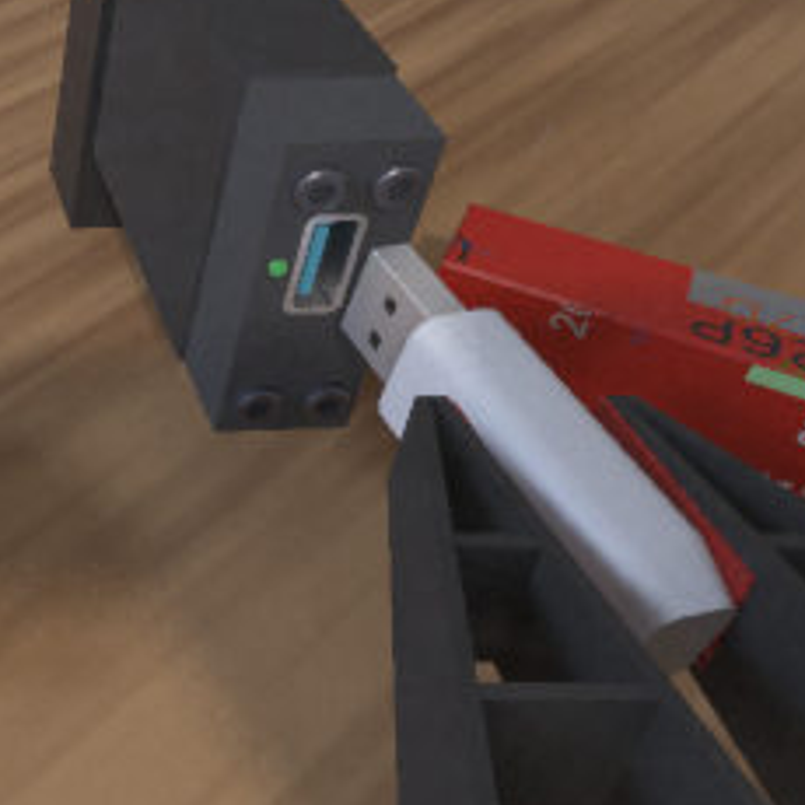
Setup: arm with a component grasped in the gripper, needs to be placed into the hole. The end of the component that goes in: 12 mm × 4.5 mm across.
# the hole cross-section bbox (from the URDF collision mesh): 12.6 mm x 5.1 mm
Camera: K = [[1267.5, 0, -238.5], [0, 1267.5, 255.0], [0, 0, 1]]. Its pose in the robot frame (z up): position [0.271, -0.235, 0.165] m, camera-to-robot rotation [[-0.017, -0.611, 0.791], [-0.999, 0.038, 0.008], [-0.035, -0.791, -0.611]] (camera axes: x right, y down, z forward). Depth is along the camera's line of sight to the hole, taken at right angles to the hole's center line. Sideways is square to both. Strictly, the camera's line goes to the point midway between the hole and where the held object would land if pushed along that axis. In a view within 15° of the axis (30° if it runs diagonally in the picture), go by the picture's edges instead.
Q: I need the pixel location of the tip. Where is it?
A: [372, 284]

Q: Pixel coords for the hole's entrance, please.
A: [324, 265]

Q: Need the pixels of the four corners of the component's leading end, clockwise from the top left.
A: [370, 247], [408, 241], [374, 319], [338, 325]

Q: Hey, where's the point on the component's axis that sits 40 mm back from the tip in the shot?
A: [618, 585]

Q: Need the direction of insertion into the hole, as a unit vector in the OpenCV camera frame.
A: [-0.02, -0.61, 0.79]

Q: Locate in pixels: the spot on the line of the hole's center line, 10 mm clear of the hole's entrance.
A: [358, 321]

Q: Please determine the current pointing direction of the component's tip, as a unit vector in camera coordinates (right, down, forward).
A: [-0.20, -0.65, 0.73]

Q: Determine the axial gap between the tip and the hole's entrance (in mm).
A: 4.0 mm

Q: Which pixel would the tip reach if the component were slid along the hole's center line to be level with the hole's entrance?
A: [358, 262]

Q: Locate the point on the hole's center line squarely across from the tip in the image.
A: [337, 287]

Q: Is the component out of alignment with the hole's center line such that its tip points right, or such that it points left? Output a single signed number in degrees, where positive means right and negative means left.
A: -6

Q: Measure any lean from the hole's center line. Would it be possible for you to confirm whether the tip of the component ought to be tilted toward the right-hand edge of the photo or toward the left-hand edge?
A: It ought to be tilted toward the right-hand edge.

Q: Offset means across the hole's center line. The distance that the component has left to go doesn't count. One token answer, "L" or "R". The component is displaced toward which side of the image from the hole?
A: R

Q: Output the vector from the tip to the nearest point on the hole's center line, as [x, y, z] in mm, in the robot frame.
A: [0.0, 3.9, -0.2]

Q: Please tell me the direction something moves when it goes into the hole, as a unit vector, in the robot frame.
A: [1.00, 0.00, 0.00]

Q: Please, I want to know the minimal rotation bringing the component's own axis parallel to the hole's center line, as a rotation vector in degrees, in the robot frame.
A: [0, 4, -10]

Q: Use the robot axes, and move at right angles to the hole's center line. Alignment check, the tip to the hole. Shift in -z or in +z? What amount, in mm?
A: -z, 0.2 mm

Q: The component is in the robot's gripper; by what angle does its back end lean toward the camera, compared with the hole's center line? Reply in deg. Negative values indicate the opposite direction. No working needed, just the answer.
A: -10
